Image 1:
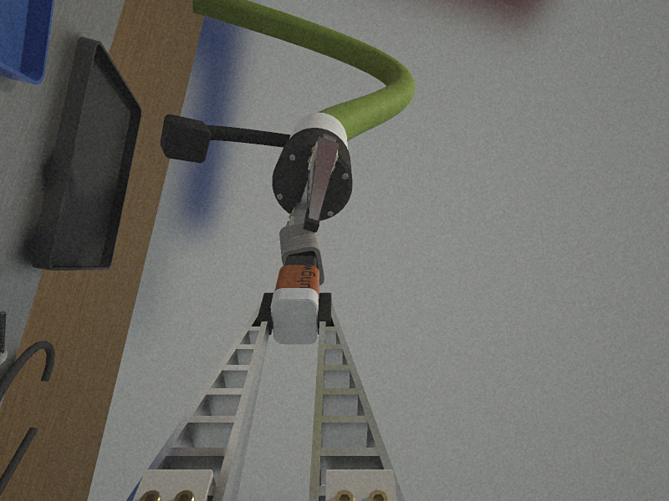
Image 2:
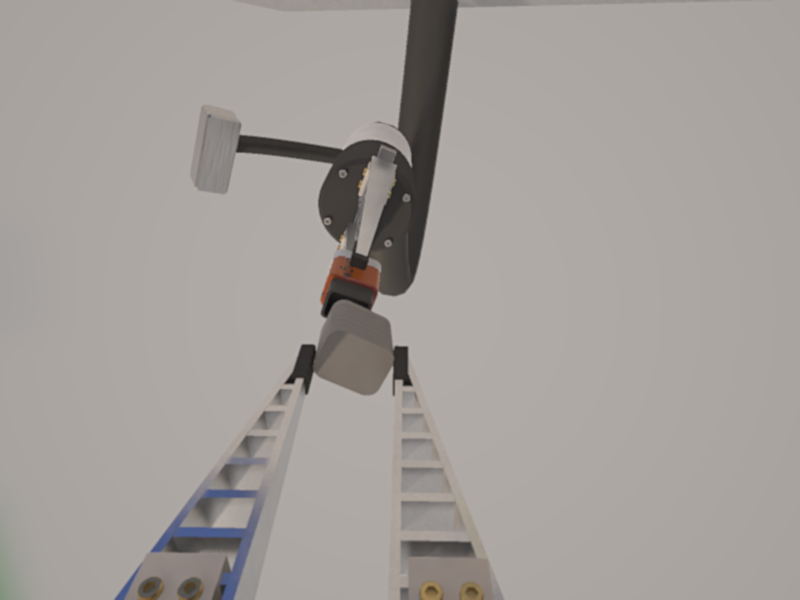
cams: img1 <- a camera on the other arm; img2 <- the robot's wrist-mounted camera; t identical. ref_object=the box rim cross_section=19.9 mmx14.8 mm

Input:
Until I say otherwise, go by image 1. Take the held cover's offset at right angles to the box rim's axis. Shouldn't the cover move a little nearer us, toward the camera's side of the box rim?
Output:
Yes
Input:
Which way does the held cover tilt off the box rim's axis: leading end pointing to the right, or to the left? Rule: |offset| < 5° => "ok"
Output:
Right
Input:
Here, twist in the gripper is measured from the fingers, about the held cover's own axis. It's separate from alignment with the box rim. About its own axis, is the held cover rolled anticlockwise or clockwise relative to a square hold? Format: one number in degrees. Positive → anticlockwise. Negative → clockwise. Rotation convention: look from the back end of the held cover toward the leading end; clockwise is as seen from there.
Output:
-26.7
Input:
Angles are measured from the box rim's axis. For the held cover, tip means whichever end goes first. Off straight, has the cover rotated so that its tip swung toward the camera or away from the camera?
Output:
Toward the camera
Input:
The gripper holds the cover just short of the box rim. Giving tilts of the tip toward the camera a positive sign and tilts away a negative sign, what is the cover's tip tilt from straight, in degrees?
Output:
+2.0°
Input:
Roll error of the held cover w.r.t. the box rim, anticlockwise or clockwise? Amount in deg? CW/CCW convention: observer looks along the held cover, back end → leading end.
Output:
6.7° clockwise
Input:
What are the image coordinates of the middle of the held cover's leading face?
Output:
(303, 269)
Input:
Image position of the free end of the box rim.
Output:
(301, 273)
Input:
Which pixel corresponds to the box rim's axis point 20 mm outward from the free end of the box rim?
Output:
(304, 253)
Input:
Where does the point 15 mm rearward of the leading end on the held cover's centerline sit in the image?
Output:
(301, 255)
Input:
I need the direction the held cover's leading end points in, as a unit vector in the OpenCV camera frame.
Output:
[0.16, 0.48, -0.86]
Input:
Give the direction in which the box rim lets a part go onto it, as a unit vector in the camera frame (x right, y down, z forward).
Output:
[0.00, 0.50, -0.87]
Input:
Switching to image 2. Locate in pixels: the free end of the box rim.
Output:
(346, 309)
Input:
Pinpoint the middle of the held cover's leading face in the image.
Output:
(356, 329)
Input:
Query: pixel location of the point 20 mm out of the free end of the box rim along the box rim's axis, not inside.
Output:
(340, 335)
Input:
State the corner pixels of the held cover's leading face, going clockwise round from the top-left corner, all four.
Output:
(338, 295), (395, 321), (372, 361), (316, 337)
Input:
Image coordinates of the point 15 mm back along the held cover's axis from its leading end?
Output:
(354, 345)
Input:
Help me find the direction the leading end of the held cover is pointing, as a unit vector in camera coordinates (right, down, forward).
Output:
[-0.06, -0.37, 0.93]
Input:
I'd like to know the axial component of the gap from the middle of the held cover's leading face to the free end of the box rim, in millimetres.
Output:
13
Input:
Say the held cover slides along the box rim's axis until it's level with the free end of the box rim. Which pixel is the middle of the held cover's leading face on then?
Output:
(358, 313)
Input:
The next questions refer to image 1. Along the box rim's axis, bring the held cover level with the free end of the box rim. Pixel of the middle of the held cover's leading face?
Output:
(301, 282)
